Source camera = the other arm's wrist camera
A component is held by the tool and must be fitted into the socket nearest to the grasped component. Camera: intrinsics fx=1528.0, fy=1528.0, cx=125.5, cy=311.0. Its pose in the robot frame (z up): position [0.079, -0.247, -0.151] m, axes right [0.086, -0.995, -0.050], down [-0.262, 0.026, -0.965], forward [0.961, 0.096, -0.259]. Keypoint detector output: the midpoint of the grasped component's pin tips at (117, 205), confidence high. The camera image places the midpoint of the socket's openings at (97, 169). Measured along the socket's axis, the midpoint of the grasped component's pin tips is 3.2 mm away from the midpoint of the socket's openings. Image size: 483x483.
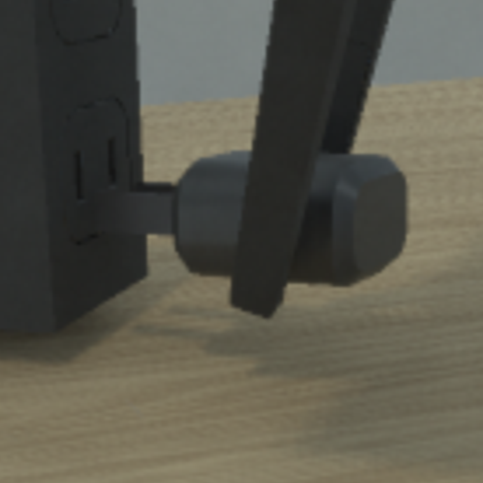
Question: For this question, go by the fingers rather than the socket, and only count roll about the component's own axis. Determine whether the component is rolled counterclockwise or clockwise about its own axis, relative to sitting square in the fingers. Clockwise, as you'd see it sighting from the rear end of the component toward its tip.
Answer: Clockwise
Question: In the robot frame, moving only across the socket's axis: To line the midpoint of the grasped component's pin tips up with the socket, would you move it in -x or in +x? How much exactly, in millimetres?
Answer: 0.0 mm
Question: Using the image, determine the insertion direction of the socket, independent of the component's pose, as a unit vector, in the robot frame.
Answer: [0.32, 0.95, 0.00]
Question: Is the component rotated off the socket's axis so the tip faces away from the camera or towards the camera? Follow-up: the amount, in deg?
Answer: 6° away
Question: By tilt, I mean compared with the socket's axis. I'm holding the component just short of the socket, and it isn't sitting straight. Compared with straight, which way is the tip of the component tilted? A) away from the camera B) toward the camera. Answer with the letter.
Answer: A
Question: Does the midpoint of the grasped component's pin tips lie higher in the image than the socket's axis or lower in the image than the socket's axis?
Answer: Lower
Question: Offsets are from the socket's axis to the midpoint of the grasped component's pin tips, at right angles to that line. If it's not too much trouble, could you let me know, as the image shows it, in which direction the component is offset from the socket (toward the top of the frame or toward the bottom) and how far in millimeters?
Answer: Toward the bottom of the frame, 5.8 mm
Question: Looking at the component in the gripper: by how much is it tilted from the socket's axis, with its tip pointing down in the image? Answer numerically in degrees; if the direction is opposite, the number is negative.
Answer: -1
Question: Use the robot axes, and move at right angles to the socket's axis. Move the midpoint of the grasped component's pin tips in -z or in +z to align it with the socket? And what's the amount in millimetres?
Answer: 5.9 mm +z
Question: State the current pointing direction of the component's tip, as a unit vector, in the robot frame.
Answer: [0.42, 0.91, 0.00]
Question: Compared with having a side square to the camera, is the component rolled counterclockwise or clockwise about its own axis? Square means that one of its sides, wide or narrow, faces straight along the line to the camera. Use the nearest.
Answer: Counterclockwise
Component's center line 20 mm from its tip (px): (228, 212)
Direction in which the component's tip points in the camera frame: [-0.87, -0.08, 0.49]
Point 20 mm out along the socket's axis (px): (213, 172)
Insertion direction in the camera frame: [-0.92, -0.06, 0.40]
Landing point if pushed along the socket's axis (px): (99, 205)
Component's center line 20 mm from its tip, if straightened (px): (233, 209)
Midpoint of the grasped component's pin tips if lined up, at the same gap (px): (115, 169)
